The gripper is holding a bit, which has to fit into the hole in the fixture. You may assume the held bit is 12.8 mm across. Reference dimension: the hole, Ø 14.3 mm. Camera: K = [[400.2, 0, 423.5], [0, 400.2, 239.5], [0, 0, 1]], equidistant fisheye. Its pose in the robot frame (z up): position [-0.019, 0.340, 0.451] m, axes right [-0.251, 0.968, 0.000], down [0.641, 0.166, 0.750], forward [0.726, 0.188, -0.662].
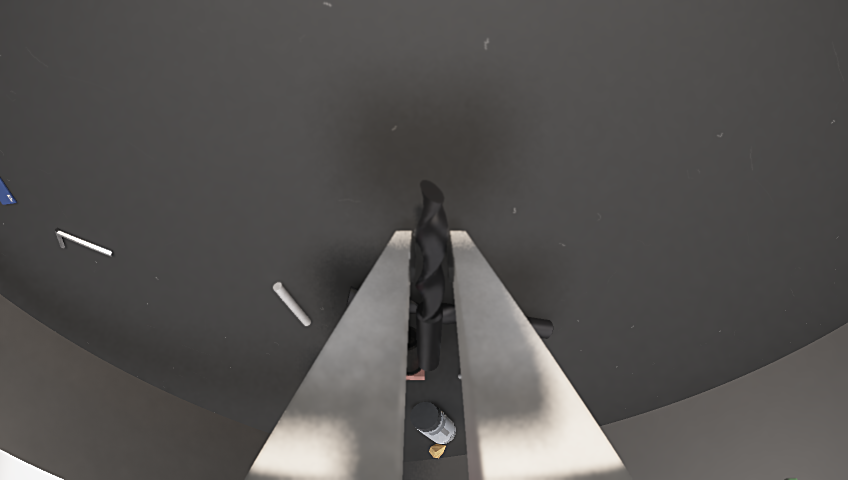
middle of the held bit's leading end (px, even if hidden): [428, 362]
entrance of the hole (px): [406, 338]
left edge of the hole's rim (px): [395, 338]
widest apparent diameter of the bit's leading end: 17 px
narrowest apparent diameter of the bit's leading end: 15 px
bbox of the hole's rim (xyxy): [395, 328, 418, 348]
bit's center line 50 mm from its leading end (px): [429, 320]
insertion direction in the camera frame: [0.00, 0.66, 0.75]
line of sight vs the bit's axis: 24°
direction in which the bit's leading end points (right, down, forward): [0.00, 0.66, 0.75]
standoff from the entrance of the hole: 2 mm
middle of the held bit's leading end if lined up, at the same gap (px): [406, 336]
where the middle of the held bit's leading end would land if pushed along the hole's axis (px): [428, 363]
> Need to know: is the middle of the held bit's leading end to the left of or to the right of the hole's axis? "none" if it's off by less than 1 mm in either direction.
right
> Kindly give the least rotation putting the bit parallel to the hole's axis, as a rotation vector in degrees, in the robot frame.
[0, 0, 0]
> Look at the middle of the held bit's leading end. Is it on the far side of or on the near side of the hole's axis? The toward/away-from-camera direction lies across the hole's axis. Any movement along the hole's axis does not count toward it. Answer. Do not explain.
near side
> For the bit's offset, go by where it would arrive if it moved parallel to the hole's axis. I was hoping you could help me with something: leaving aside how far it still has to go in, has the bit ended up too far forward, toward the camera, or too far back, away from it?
forward
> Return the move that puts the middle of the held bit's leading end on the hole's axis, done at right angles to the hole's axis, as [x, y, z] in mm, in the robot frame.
[3.3, -12.9, -17.6]
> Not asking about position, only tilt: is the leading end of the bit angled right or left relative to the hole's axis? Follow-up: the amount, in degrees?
0°
